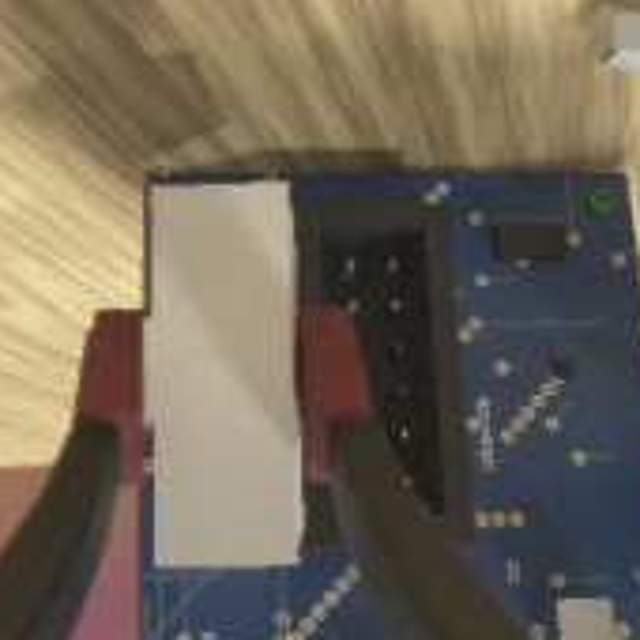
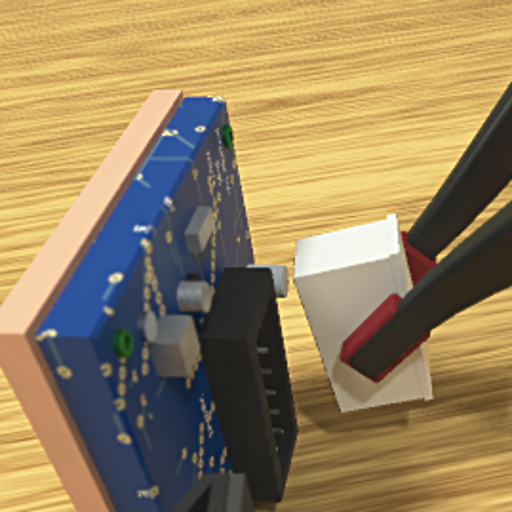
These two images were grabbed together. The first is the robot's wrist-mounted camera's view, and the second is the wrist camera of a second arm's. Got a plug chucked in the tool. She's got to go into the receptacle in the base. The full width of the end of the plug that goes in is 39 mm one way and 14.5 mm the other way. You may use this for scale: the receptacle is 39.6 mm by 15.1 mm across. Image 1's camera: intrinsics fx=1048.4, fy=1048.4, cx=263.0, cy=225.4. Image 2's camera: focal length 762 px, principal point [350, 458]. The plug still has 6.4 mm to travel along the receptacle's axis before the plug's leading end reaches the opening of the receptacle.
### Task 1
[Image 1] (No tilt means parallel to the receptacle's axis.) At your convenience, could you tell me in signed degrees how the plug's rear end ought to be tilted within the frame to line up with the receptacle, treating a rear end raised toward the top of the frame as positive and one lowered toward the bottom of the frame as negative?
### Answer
+11°
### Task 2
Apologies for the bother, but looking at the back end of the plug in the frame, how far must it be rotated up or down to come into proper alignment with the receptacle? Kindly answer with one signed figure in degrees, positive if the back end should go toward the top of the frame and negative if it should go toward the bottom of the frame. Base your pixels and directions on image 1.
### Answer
+11°
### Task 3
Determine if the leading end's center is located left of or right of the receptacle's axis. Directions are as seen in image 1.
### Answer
Left
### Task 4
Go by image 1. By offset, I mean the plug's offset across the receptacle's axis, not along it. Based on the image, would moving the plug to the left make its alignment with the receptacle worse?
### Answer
Yes
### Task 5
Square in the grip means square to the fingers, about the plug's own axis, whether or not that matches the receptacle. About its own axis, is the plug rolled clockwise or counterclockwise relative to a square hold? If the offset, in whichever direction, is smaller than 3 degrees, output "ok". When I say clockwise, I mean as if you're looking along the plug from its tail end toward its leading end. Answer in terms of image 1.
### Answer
ok
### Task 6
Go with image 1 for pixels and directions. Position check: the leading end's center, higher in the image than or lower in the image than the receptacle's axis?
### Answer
Lower
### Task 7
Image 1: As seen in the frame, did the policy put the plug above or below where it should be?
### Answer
Below
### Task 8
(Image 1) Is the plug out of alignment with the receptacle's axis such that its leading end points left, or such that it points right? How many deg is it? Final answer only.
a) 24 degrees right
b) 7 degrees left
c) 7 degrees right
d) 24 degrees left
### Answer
c
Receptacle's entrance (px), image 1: [380, 366]
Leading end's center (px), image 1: [241, 372]
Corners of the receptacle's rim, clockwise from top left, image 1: [319, 228], [424, 228], [446, 516], [331, 518]
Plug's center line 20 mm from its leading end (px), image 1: [224, 370]
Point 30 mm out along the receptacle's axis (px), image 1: [422, 310]
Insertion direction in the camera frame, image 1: [-0.05, 0.33, 0.94]
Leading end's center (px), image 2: [319, 330]
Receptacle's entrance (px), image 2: [277, 392]
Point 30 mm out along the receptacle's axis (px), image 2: [416, 397]
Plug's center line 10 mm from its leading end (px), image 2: [361, 322]
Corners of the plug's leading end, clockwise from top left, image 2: [295, 240], [340, 373], [340, 412], [291, 278]
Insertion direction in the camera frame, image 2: [-0.99, -0.05, 0.13]
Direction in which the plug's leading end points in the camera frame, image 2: [-0.97, 0.16, 0.18]
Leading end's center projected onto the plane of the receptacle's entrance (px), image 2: [291, 330]
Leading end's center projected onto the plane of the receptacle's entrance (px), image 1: [240, 381]
